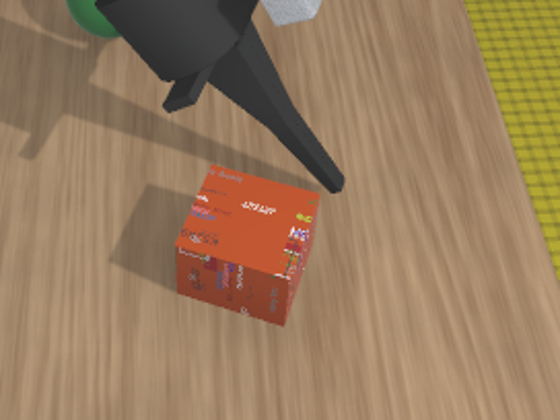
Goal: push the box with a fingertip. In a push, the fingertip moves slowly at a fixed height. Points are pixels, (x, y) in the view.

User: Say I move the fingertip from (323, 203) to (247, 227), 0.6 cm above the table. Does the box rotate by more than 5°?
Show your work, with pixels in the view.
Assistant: In the view, it goes mostly left.
The center of mass is at (247, 244). Projected to the push's height, it's at (246, 262).
The push's line passes above the center of mass.
Pushing left, above the center of mass, turns it counterclockwise.
Answer: Yes.
